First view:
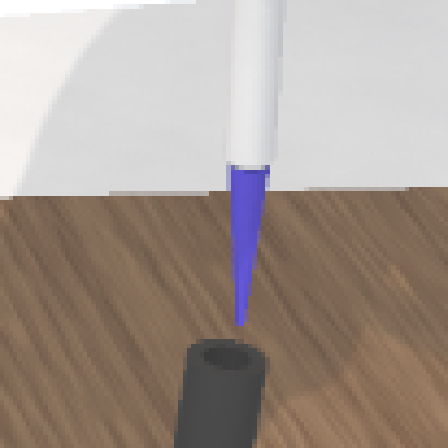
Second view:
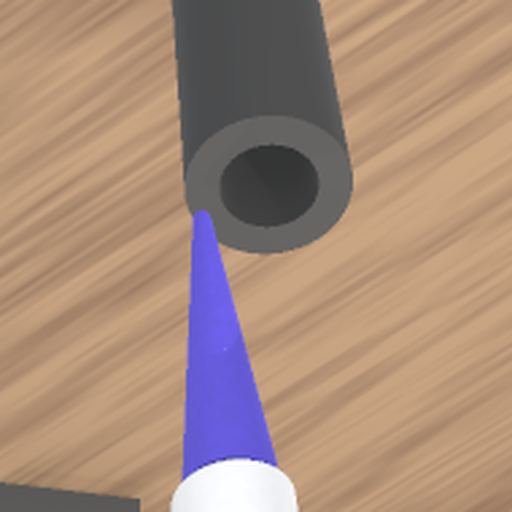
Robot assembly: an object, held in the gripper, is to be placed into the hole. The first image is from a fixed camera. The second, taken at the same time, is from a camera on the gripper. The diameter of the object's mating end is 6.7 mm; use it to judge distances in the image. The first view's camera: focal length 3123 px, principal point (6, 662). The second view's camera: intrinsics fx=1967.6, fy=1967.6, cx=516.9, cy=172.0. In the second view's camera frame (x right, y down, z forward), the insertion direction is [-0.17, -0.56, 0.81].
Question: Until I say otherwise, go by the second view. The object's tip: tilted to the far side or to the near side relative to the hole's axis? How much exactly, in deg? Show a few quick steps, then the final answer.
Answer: Tip at (201, 217)
20 mm back along its center line: (222, 399)
If it were straight, that would be at (214, 382)
The difference has a component of 18.2 px to the far side
At about 10.95 px/mm, that's 18.2 / 10.95 = 1.7 mm
Its tail end leans asin(1.7 / 20) = 5° that way, so its tip points to the near side
Answer: Near side, 5 degrees
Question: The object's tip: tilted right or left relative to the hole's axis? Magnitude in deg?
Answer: Left, 1 degree
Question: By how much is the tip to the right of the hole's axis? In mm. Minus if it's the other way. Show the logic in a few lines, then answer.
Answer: Tip at (201, 217), hole at (269, 186)
Gap along the axis ≈ 3.6 mm
Pushed straight in, it lands at (199, 190)
Its miss has a component of 69.9 px left
Scale that way ≈ 12.69 px/mm
Offset = 69.9 / 12.69 = 5.5 mm
Answer: -5.5
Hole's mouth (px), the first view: (227, 358)
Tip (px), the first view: (240, 324)
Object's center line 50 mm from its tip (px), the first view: (256, 34)
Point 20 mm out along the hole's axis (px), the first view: (243, 246)
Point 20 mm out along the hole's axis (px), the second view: (289, 343)
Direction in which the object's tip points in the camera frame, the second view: [-0.19, -0.62, 0.76]
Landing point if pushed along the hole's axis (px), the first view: (237, 344)
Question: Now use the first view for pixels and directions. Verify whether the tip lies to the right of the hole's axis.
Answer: Yes
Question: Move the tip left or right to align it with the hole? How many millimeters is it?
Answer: Left, 1.3 mm
